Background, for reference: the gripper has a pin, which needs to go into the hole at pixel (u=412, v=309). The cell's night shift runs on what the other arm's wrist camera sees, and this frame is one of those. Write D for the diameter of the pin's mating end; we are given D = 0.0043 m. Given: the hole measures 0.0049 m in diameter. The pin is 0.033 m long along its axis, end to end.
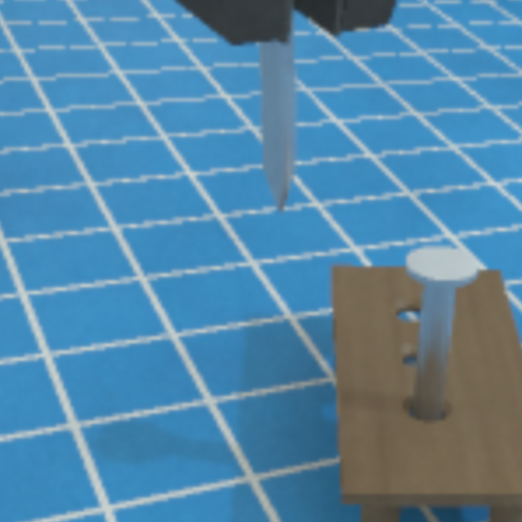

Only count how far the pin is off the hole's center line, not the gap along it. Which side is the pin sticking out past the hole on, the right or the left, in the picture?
left

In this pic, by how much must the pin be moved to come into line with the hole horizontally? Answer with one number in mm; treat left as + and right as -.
-19.3 mm

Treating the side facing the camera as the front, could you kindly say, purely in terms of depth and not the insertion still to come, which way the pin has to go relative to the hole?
Toward the back

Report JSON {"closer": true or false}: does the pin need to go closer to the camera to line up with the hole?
{"closer": false}

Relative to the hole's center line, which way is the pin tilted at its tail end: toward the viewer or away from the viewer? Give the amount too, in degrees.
Toward, 2°

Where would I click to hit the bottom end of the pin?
(280, 211)

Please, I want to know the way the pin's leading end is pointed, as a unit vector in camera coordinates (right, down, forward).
[-0.05, 0.88, 0.47]

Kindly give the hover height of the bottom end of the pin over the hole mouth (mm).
25.7 mm

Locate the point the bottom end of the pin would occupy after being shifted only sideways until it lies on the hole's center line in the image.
(426, 155)

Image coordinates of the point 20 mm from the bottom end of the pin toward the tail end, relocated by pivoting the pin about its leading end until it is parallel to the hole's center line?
(286, 64)

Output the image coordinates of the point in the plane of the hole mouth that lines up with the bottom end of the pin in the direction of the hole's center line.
(273, 379)
